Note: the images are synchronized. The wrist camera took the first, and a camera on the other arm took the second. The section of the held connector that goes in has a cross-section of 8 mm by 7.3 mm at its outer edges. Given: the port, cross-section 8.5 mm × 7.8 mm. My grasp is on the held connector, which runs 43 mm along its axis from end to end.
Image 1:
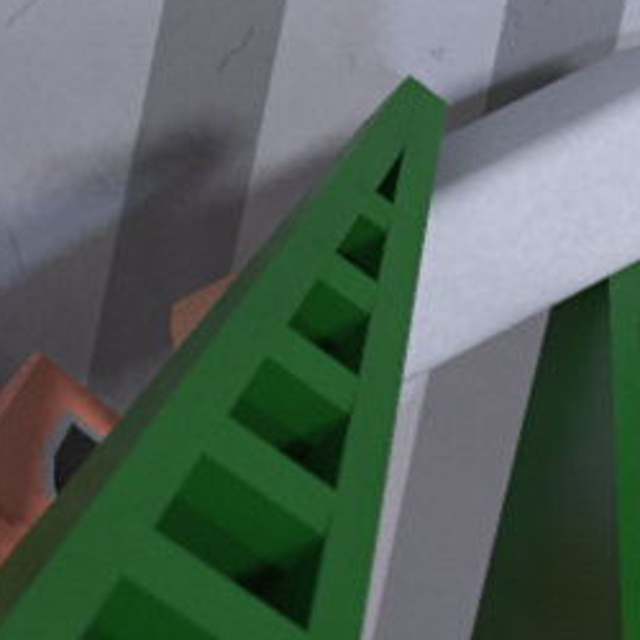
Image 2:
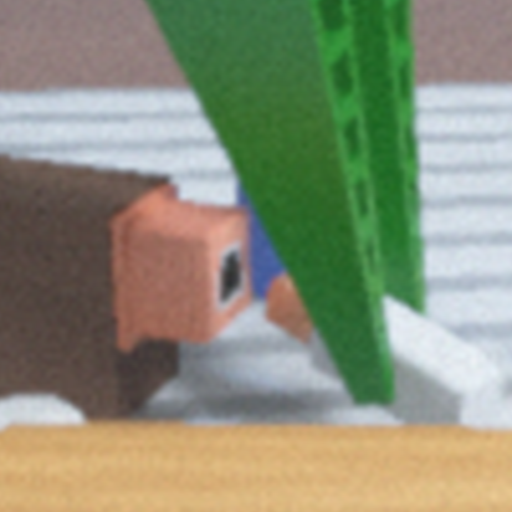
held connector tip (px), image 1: (191, 374)
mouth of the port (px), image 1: (103, 488)
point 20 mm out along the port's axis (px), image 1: (296, 272)
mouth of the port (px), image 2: (229, 274)
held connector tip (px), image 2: (283, 292)
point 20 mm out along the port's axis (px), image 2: (347, 289)
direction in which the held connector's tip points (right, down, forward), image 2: [-0.79, -0.46, 0.40]
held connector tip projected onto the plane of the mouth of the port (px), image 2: (231, 286)
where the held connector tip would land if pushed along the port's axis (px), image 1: (107, 468)
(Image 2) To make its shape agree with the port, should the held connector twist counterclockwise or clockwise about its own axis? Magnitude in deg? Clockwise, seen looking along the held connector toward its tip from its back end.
clockwise, 5 degrees
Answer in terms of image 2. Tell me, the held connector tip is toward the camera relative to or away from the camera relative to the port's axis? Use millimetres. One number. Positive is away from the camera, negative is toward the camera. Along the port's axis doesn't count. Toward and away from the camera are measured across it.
1.1
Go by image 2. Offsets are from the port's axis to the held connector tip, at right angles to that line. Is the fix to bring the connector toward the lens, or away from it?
Toward the lens, 1.1 mm.
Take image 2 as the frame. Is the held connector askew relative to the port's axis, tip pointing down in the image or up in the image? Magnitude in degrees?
up, 19 degrees
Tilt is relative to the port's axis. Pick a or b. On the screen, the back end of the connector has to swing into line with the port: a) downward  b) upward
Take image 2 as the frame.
b
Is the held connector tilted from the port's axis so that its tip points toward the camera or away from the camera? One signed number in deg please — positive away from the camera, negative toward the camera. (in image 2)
20
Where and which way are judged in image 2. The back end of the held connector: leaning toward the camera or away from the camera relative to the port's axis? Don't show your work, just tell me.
toward
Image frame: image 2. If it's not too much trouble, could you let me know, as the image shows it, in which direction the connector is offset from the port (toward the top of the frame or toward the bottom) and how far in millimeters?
Toward the bottom of the frame, 1.8 mm
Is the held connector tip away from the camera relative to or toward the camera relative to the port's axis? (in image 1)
away
